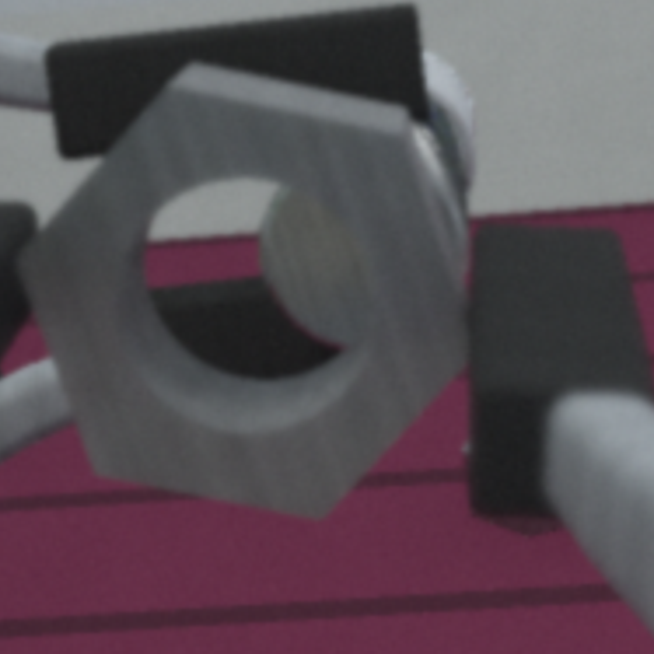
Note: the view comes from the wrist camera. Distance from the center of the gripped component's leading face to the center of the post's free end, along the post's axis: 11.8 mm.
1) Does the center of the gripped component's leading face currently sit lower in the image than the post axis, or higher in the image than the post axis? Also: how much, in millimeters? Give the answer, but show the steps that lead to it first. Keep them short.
Leading end at (264, 265), post at (363, 252)
Gap along the axis ≈ 11.8 mm
Pushed straight on, it lands at (278, 237)
Its miss has a component of 15.4 px up in the image
Scale that way ≈ 13.19 px/mm
Offset = 15.4 / 13.19 = 1.2 mm
So: 1.2 mm higher

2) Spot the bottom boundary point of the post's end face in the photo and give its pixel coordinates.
(364, 347)

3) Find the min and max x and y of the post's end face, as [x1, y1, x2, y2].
[266, 157, 460, 346]

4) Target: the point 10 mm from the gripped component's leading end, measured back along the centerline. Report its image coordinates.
(251, 295)

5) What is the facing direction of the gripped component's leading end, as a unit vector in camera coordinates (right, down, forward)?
[-0.03, -0.20, 0.98]

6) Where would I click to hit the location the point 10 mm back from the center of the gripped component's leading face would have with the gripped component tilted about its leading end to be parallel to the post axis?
(250, 293)
